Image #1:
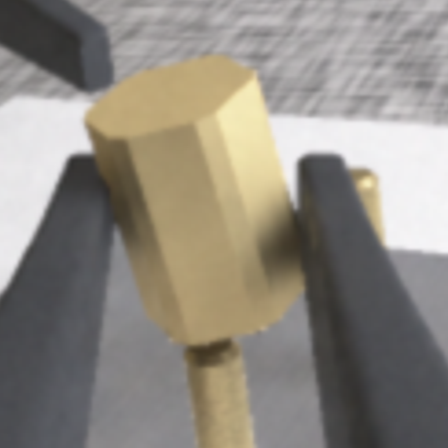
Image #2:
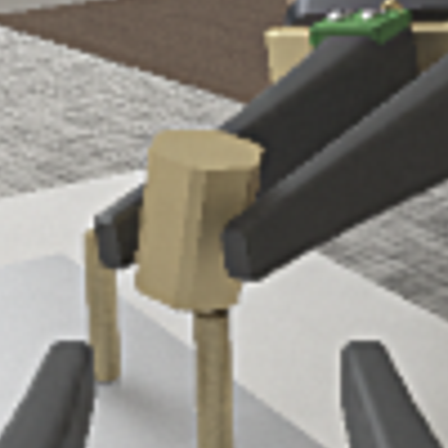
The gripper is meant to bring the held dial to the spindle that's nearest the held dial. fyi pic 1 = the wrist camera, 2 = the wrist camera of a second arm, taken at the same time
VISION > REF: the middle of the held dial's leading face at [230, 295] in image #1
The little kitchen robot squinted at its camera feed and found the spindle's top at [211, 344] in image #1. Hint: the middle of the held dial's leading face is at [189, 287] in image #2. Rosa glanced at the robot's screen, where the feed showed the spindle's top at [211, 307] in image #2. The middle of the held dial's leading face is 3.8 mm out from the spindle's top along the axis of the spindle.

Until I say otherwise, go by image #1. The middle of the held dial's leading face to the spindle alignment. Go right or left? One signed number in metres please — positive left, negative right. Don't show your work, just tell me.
0.0026

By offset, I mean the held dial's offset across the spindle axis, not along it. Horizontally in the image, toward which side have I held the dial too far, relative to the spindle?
The right.

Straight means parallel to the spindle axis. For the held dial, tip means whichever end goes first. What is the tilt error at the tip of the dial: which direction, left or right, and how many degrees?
Right, 9°

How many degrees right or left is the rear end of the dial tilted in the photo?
9° left.

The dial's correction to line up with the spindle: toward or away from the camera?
Toward

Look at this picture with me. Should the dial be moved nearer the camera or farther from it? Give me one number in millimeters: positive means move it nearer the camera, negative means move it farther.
+2.3 mm

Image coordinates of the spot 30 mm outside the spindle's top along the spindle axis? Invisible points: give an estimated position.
[173, 68]

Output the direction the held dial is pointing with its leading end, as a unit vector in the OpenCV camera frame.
[0.27, 0.93, 0.24]

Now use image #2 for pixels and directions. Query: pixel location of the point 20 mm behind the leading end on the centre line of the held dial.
[203, 168]

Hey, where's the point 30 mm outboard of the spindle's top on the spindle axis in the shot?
[206, 124]

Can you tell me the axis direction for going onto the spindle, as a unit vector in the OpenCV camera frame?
[0.03, 0.97, 0.26]

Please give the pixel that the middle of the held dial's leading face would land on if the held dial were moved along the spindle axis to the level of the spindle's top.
[190, 309]

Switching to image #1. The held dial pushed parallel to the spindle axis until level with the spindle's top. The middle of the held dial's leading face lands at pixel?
[234, 328]

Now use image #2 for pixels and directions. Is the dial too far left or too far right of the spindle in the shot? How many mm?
Left, 3.4 mm

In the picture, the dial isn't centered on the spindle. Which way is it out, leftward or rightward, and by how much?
Leftward, 3.4 mm
